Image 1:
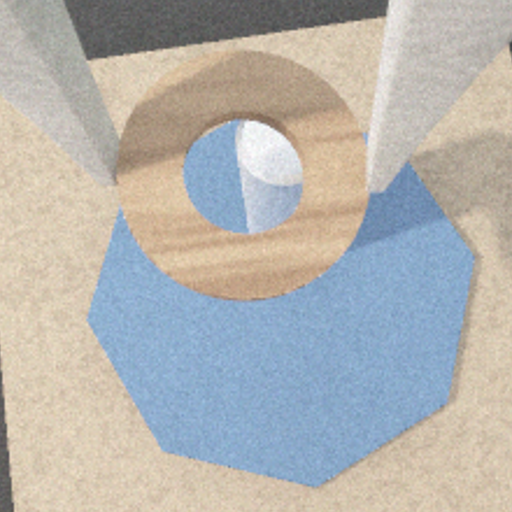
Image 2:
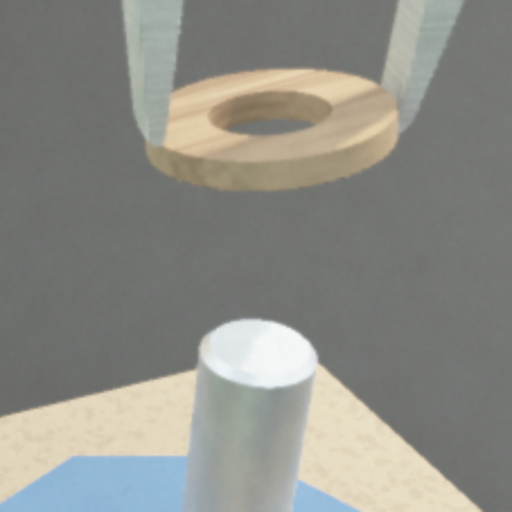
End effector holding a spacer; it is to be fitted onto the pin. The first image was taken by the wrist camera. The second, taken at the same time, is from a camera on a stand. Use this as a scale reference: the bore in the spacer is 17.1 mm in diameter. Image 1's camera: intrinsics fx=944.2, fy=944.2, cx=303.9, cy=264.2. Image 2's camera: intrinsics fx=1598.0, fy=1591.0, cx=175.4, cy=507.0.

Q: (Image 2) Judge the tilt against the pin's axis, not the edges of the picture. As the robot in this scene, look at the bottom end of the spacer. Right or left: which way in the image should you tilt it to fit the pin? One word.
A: left
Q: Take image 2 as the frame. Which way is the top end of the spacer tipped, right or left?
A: It's tipped left.
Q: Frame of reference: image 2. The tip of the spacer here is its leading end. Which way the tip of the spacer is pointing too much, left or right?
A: It points too much to the right.
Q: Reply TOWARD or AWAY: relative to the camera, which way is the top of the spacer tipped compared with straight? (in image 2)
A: AWAY
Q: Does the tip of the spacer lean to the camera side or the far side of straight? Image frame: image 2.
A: It leans to the camera side, by 3°.
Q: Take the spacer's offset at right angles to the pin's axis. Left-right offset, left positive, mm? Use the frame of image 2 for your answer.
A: 2 mm
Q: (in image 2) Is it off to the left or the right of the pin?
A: left
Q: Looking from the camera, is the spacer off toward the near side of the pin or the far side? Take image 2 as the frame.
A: Far side
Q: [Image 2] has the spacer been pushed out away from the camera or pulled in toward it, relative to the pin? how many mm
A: pushed out away from the camera, 17 mm
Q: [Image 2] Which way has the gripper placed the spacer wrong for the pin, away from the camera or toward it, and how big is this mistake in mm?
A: Away from the camera, 17 mm.
